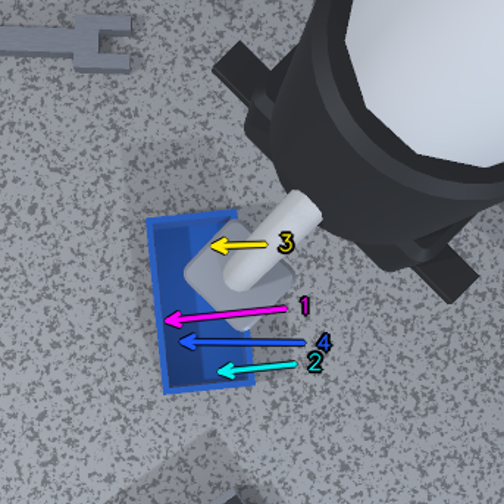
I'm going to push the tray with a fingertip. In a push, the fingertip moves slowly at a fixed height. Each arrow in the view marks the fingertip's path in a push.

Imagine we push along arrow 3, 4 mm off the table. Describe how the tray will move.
It slides, and turns counterclockwise by about 20° (seen from above).
